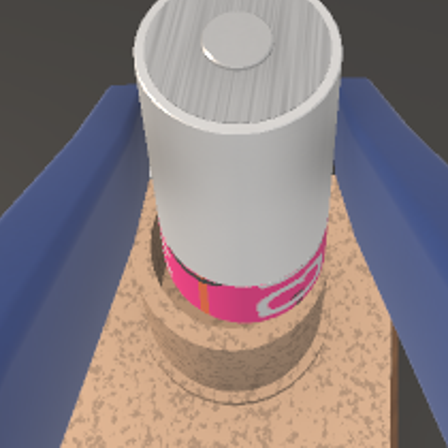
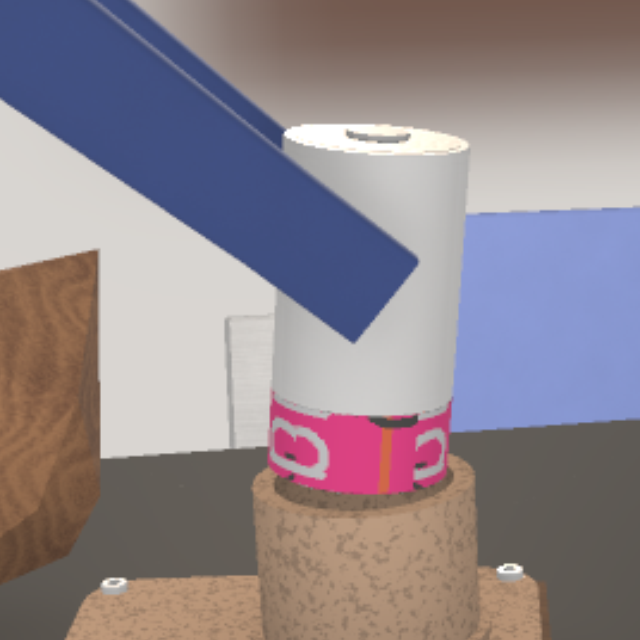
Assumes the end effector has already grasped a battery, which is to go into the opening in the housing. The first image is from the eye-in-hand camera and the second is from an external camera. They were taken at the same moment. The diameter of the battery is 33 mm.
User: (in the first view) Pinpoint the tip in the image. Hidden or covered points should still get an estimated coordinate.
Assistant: (244, 239)
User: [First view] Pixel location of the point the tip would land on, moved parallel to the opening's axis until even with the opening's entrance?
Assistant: (244, 246)
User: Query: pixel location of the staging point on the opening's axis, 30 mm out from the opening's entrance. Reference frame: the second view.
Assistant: (355, 323)
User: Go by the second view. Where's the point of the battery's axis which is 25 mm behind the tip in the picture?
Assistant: (365, 335)
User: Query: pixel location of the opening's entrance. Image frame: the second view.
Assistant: (363, 479)
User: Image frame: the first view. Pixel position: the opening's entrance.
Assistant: (230, 240)
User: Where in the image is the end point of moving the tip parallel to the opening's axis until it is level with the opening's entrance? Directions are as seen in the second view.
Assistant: (358, 484)
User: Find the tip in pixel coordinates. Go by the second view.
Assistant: (357, 466)
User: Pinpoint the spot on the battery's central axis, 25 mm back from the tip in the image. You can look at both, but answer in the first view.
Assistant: (241, 170)
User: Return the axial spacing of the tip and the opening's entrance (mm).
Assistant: 4
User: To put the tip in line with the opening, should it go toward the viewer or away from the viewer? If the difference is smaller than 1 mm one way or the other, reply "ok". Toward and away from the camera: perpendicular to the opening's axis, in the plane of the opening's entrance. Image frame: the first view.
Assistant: away
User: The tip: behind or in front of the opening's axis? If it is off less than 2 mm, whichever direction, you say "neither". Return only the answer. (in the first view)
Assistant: neither
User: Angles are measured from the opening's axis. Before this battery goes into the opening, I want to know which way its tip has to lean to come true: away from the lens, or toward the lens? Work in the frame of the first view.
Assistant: Away from the lens
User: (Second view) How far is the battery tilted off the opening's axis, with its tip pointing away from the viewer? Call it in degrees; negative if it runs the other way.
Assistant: -1
